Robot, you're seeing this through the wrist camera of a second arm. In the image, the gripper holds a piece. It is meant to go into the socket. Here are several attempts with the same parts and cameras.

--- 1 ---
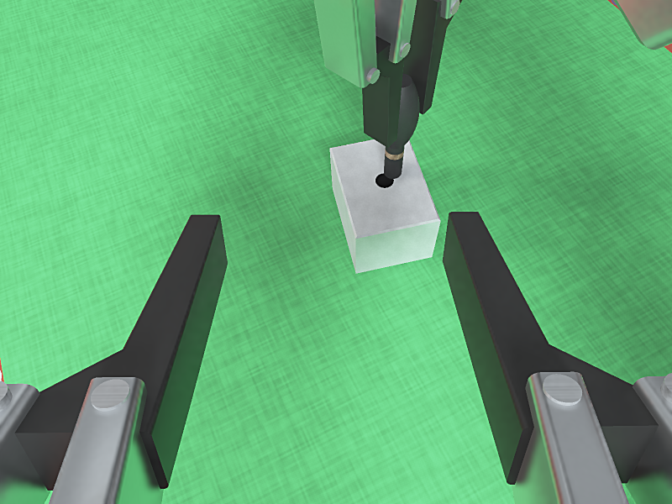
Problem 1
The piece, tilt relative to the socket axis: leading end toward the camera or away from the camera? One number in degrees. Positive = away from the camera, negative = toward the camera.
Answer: -5
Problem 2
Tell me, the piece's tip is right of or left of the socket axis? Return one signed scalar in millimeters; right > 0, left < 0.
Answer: 3
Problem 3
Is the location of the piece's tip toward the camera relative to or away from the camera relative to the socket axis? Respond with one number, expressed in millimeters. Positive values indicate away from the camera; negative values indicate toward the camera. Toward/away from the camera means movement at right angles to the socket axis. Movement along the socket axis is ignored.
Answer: 4
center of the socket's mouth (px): (384, 180)

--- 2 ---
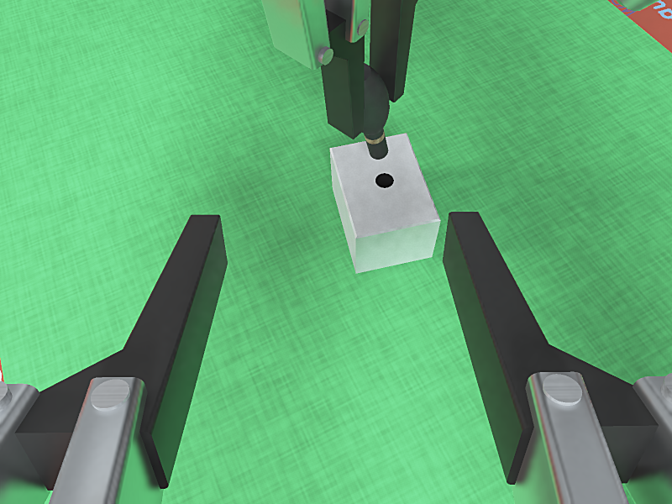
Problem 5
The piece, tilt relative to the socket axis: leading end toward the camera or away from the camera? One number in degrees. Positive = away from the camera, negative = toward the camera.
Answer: 9
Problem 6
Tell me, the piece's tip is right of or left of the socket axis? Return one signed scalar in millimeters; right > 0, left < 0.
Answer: -3
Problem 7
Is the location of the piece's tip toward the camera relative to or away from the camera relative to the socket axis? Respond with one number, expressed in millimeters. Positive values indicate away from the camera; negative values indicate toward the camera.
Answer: 2
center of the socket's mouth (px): (384, 180)

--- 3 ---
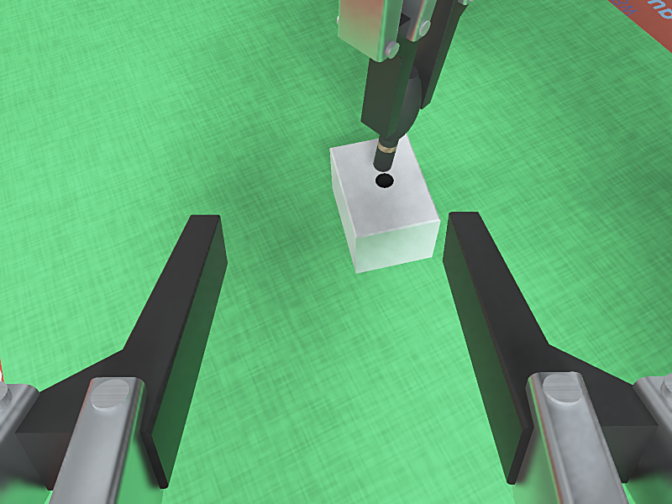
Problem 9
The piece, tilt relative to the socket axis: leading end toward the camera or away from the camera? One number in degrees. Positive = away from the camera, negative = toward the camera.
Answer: -3
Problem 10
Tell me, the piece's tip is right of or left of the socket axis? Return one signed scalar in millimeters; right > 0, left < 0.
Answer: -1
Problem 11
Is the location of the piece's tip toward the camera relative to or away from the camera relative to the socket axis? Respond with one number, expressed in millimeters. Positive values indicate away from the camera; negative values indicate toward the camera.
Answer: 0
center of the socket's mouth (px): (384, 180)

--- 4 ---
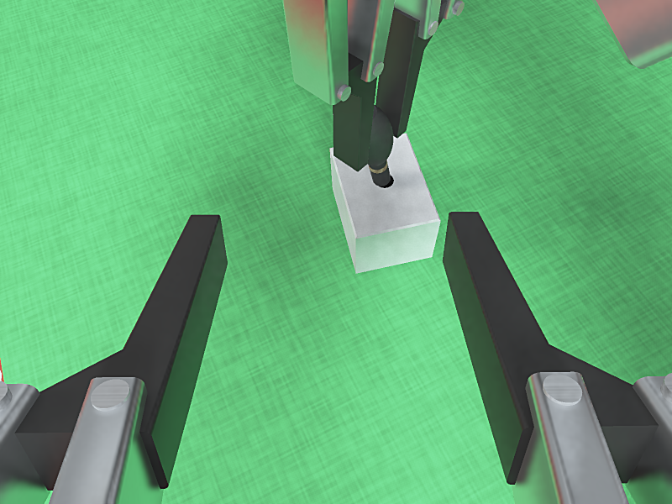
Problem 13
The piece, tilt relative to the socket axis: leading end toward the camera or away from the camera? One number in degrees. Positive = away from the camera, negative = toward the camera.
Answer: 9
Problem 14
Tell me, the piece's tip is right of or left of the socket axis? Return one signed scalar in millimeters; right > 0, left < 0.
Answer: -1
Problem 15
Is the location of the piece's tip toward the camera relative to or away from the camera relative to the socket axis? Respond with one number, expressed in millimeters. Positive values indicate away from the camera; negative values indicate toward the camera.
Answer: -1
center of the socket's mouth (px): (384, 180)

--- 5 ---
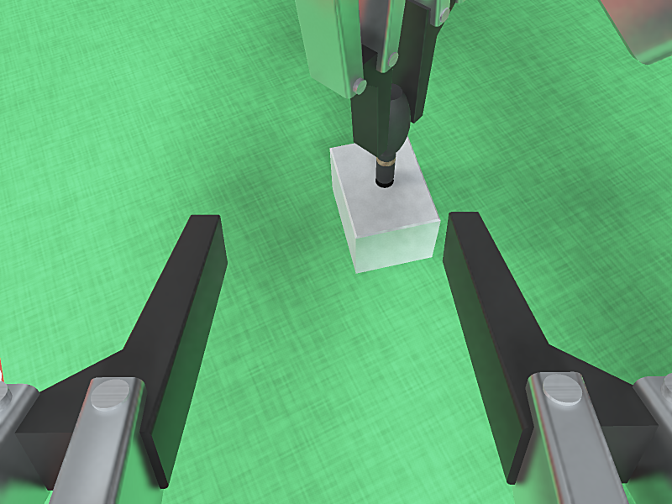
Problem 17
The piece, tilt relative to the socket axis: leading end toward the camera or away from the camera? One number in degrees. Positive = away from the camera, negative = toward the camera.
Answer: 0
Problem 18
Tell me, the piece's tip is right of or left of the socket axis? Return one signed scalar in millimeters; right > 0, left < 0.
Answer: 0
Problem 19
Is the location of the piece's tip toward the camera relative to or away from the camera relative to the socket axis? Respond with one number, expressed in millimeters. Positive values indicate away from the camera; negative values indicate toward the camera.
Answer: 0
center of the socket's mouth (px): (384, 180)

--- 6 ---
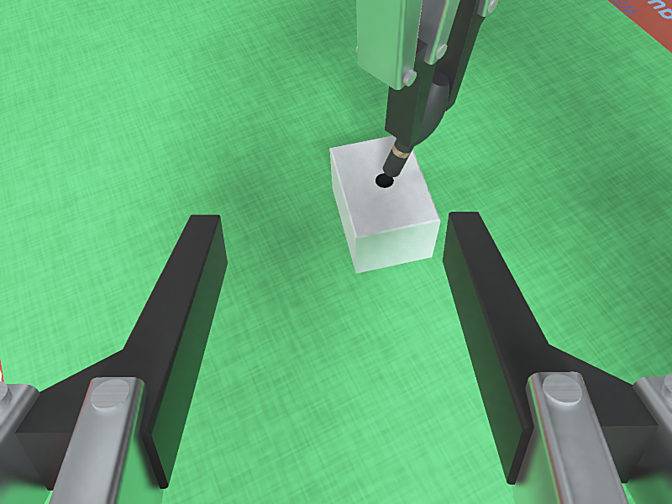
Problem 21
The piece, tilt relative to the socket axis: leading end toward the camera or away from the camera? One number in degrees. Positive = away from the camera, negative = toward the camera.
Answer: -7
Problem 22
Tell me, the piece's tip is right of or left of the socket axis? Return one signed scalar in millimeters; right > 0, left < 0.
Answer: 3
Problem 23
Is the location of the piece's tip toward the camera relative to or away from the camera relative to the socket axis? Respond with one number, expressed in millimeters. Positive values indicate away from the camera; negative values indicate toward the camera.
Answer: 1
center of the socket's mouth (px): (384, 180)

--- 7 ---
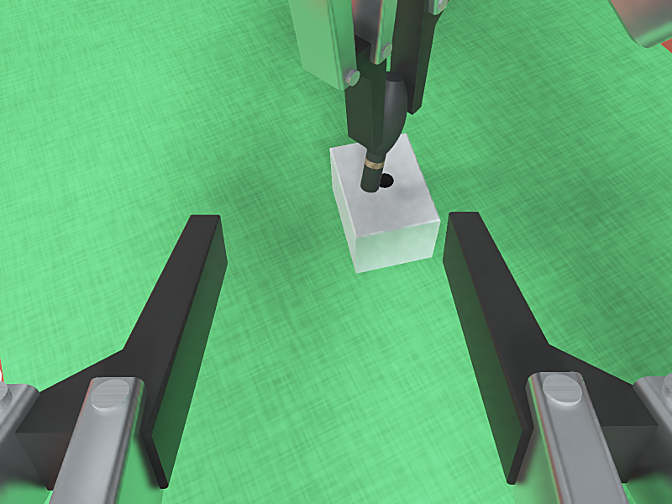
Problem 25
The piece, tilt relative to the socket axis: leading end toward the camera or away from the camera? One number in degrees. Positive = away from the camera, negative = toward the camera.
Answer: -18
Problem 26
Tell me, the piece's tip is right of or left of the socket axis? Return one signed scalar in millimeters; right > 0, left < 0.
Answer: -6
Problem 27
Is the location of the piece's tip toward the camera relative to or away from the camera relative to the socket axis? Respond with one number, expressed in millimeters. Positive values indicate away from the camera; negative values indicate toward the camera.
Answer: -10
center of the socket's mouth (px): (384, 180)
